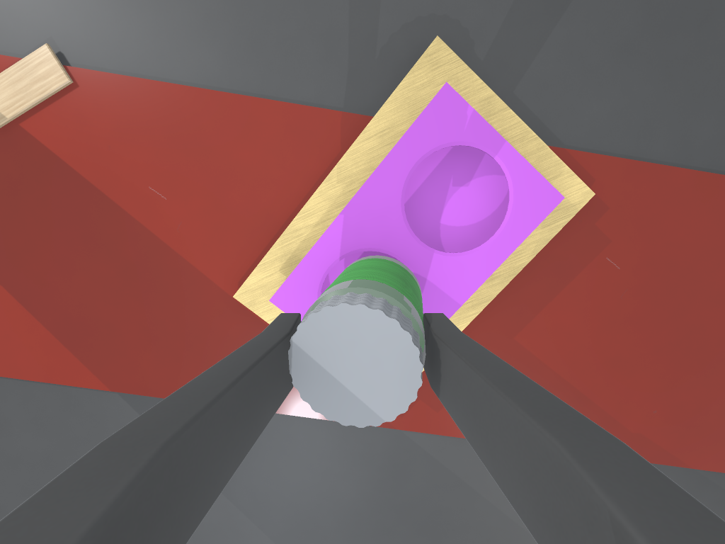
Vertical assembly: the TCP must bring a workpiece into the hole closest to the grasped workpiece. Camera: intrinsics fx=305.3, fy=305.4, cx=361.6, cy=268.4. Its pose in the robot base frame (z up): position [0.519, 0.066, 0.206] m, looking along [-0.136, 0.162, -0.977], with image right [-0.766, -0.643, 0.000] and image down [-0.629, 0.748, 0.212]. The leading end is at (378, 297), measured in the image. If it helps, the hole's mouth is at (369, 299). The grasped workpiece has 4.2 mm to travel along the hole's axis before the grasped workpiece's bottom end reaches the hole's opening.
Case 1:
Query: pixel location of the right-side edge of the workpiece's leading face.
(418, 294)
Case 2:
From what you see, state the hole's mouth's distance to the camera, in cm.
19.2 cm
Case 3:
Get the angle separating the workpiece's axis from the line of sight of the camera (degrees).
20 degrees
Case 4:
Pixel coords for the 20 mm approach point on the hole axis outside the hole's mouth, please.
(370, 311)
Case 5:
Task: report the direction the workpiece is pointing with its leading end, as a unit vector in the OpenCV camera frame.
[0.17, -0.24, 0.96]
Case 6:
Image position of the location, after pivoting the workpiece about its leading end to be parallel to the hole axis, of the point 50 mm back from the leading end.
(383, 330)
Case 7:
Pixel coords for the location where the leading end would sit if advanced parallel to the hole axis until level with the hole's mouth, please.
(377, 295)
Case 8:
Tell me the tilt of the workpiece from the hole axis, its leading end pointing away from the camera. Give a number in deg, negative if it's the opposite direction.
0
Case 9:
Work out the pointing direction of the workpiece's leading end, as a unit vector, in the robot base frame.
[-0.11, -0.13, -0.99]
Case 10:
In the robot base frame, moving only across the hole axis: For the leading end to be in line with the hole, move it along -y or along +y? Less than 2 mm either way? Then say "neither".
+y
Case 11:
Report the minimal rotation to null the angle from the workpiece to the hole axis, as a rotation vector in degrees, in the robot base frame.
[7, -6, 0]
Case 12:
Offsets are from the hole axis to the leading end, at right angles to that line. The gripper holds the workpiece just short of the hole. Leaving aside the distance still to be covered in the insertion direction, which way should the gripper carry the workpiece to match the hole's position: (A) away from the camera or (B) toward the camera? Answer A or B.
A
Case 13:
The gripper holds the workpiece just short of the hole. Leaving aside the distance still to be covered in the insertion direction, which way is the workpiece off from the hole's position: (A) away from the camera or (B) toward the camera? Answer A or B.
B
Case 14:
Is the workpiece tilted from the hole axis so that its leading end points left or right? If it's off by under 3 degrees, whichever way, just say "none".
right
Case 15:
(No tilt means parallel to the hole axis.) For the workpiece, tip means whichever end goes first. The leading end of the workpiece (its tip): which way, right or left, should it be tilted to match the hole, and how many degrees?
Left, 10°
